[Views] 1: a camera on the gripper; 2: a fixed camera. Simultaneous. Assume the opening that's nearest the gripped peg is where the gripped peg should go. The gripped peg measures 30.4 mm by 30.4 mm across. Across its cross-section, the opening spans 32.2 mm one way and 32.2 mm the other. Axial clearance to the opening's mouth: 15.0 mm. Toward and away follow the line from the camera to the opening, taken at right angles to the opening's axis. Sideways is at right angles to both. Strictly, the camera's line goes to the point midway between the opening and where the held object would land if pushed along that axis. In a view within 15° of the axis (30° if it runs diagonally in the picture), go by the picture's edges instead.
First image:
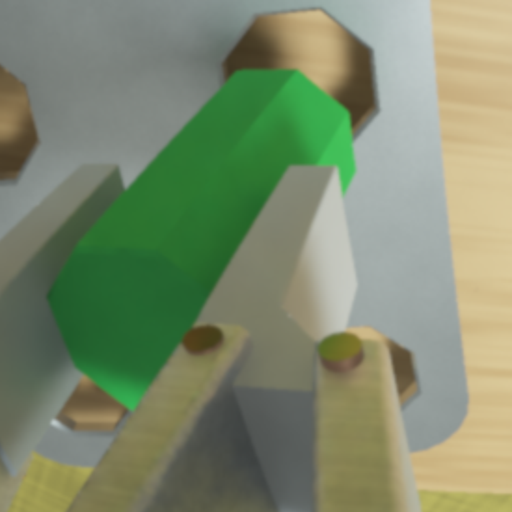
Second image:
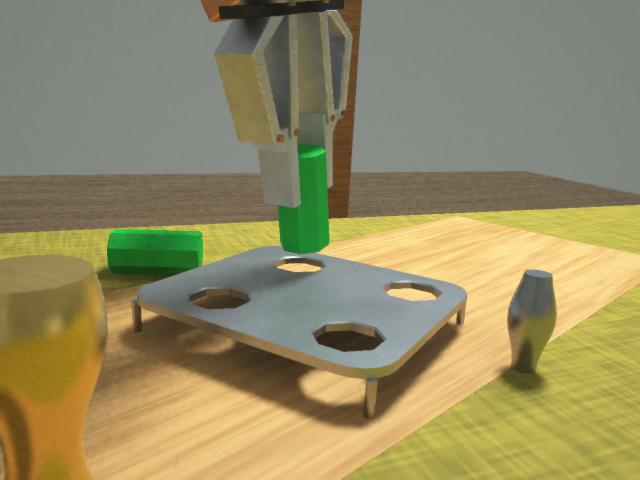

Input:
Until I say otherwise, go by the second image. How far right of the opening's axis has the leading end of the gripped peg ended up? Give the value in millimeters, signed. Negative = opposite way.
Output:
2.9
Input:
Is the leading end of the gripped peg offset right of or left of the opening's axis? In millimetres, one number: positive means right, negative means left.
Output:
2.9
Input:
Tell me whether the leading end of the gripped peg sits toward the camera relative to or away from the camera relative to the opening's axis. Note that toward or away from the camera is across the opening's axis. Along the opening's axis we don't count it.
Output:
toward
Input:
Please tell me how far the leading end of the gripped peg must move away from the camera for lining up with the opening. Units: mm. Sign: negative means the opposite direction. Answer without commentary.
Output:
4.7
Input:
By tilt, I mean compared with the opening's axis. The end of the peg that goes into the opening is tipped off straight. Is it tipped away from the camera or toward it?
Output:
away
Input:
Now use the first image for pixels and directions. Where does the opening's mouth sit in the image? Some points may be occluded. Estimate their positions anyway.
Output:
[297, 87]
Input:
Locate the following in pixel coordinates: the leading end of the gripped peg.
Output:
[280, 140]
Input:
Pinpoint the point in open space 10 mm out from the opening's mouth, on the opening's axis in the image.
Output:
[291, 106]
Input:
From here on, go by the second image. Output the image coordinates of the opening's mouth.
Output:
[299, 263]
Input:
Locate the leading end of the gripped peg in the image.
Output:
[304, 244]
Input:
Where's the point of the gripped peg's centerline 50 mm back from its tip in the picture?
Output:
[300, 170]
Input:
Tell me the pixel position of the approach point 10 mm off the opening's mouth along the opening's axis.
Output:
[300, 249]
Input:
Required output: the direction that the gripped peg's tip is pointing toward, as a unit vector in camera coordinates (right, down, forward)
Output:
[0.04, 0.91, 0.41]
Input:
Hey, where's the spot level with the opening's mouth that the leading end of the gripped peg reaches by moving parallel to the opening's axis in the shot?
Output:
[303, 266]
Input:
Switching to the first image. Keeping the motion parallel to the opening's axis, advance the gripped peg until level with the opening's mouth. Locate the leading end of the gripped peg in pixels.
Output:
[290, 110]
